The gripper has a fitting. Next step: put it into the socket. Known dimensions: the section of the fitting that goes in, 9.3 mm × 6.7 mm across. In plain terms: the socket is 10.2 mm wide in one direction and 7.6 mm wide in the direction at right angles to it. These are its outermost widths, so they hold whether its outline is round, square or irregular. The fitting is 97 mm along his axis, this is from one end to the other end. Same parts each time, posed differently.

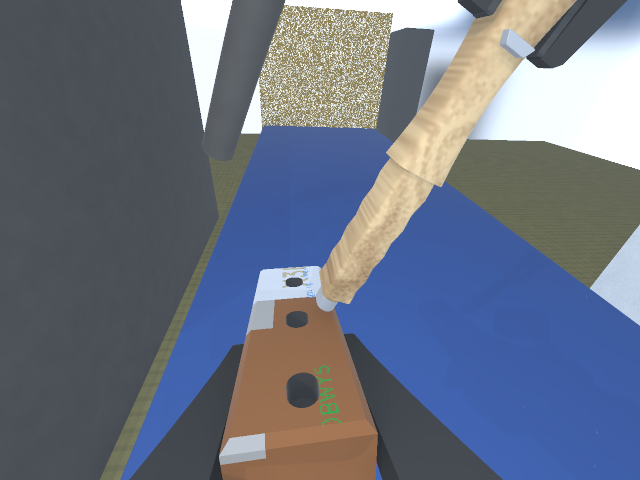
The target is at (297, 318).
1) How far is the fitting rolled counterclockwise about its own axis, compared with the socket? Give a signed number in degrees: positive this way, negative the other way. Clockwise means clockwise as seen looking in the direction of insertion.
3
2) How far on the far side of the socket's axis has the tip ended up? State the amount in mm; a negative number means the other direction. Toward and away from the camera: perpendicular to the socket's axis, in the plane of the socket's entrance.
7
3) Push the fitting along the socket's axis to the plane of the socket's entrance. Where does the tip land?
(324, 307)

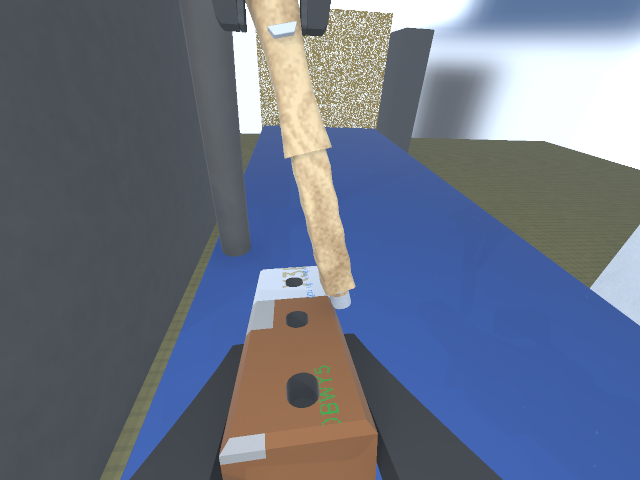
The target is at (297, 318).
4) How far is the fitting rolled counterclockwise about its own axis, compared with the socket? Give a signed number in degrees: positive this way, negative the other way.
3
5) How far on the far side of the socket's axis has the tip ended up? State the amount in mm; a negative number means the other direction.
9
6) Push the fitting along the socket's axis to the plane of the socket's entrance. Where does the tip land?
(341, 304)

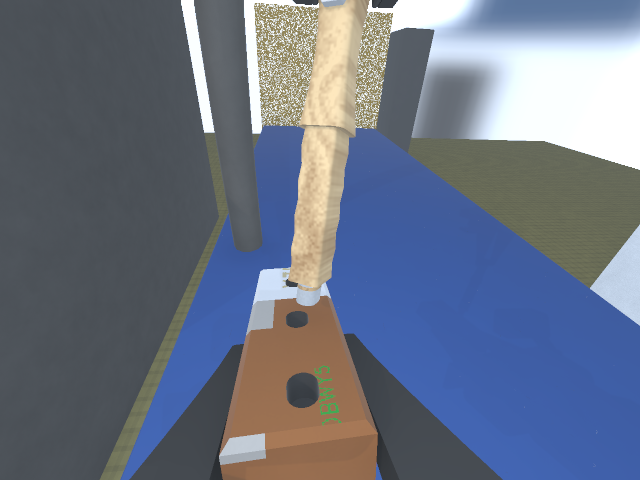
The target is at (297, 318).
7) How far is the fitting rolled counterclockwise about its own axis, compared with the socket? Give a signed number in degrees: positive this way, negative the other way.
-31
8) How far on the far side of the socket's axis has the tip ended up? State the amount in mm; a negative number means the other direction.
1
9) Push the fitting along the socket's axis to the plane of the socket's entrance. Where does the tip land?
(308, 316)

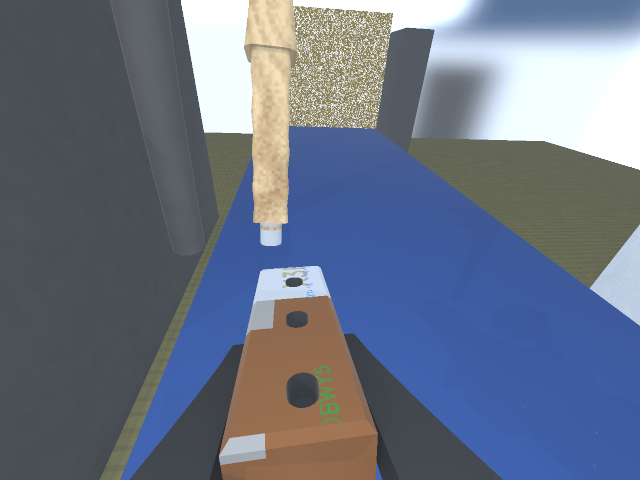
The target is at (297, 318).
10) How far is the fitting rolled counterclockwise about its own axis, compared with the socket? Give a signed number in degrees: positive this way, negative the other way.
1
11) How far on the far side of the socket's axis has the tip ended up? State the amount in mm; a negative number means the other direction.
7
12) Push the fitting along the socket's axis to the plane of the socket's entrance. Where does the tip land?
(276, 310)

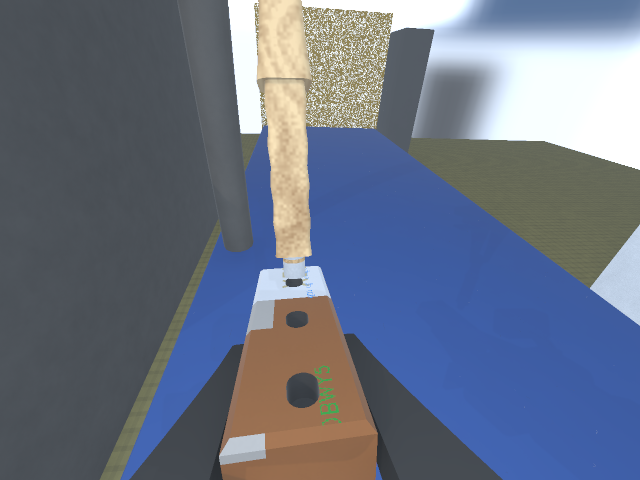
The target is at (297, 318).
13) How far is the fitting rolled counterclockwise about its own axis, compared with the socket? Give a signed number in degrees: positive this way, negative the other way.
0
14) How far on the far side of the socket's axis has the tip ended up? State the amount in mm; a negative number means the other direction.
0
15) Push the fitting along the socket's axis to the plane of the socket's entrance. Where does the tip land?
(297, 318)

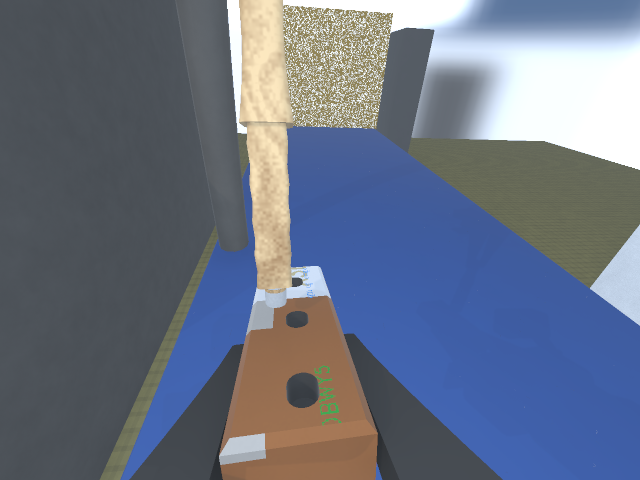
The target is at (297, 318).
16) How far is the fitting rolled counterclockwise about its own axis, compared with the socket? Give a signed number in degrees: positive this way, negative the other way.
0
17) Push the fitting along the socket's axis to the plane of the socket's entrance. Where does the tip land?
(277, 319)

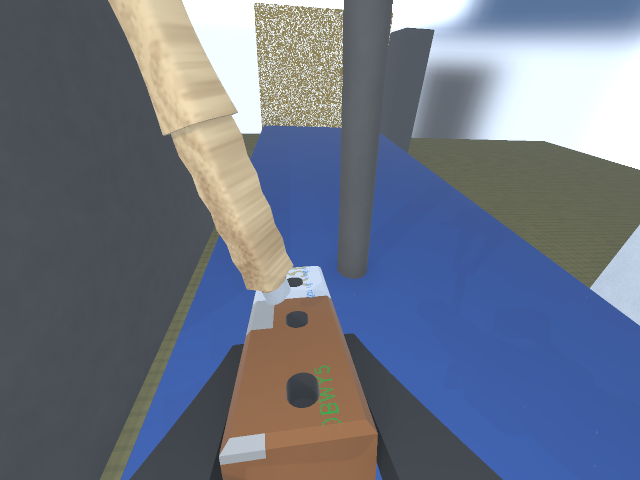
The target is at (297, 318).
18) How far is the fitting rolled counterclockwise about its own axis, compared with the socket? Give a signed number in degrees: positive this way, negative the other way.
-35
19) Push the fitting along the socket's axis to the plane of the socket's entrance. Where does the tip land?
(280, 320)

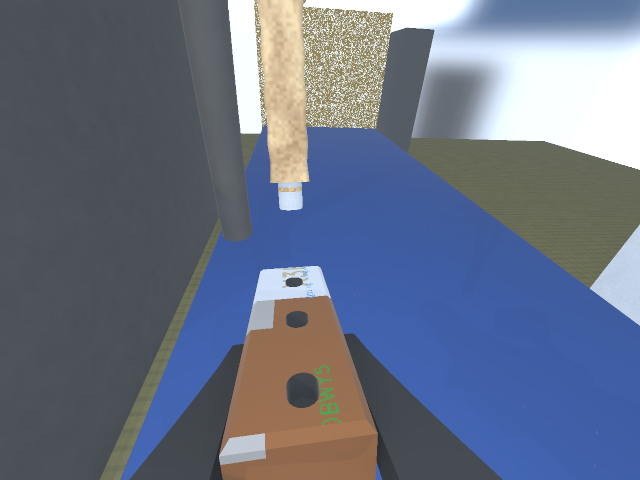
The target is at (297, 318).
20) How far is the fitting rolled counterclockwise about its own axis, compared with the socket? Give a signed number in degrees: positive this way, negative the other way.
0
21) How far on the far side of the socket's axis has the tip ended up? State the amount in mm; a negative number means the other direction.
0
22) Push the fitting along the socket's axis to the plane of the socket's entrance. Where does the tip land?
(297, 318)
